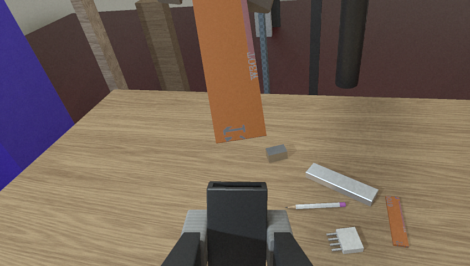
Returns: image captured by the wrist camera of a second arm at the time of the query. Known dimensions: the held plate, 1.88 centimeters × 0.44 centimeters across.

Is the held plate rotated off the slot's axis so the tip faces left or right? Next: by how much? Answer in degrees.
9.1° right
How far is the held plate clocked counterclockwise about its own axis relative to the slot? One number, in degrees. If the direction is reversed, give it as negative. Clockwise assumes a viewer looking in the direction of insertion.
0.0
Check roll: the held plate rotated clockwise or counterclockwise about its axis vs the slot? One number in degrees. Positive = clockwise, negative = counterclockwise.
0.0
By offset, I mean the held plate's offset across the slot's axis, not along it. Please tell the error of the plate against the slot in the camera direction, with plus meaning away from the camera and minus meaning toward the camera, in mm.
-2.0 mm
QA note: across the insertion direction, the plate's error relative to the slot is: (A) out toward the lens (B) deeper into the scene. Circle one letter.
A
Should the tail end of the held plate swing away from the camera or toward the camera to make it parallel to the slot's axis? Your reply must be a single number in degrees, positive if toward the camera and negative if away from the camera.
4.2
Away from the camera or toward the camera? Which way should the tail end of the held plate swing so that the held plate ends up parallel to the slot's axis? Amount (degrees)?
4.2° toward
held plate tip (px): (241, 139)
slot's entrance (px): (237, 185)
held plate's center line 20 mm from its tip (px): (233, 85)
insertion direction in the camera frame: [0.00, 0.98, 0.18]
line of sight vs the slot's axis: 69.4°
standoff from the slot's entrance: 18.9 mm
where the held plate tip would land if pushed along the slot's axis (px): (241, 186)
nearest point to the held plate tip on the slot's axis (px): (237, 138)
